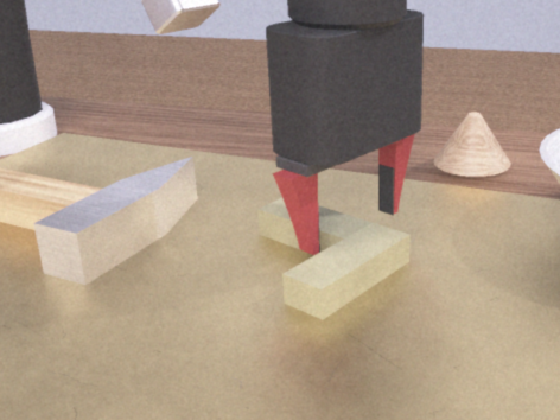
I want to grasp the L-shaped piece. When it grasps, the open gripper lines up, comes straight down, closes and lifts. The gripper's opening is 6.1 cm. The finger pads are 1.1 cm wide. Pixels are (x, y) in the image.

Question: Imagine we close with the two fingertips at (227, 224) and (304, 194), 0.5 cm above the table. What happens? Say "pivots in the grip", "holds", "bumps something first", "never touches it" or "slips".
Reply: never touches it
